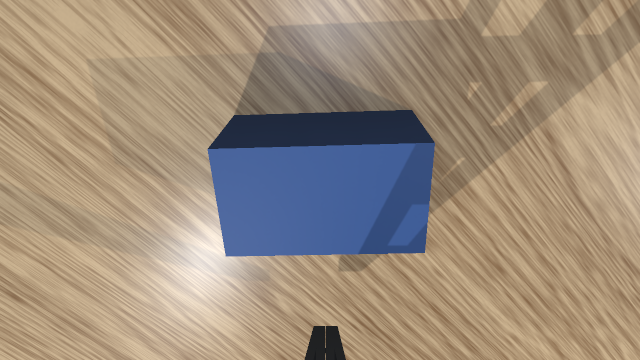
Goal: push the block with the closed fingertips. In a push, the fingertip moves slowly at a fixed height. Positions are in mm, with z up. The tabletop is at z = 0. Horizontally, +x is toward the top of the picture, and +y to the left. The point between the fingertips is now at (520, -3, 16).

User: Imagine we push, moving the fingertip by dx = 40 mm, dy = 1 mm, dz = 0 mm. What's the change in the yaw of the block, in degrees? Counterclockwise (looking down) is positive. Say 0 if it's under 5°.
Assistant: 0

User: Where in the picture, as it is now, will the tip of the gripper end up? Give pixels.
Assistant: (323, 211)

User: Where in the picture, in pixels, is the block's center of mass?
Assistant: (323, 179)

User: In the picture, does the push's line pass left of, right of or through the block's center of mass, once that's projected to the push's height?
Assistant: Through it
